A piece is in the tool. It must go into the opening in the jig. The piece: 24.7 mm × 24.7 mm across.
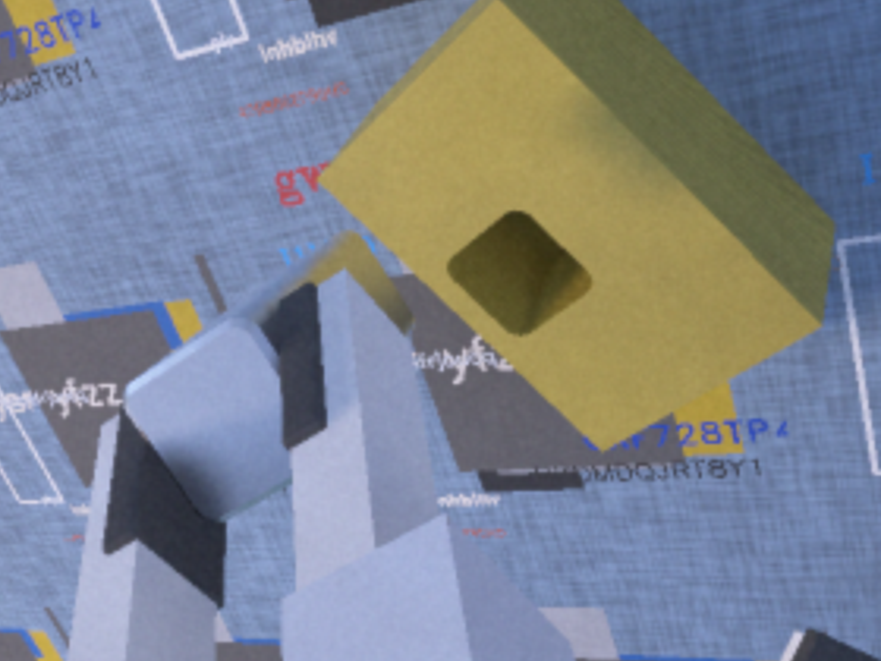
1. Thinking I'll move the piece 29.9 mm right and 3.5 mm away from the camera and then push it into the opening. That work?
Not yet. Swing the piece's tail end 22 degrees away from the camera, pivoting on its tip. Turn it 10 degrees counterclockwise, as seen from its tail end. Then make that move, and slide it straight in.
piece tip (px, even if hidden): (337, 307)
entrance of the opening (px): (518, 275)
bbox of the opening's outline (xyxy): [439, 202, 600, 342]
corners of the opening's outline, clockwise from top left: (439, 267), (518, 202), (600, 284), (517, 342)
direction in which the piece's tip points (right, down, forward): [0.28, -0.30, 0.91]
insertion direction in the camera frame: [0.40, -0.59, 0.70]
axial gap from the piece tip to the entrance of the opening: 44.9 mm
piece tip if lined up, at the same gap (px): (462, 391)
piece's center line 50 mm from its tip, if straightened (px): (235, 463)
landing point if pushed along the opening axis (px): (407, 200)
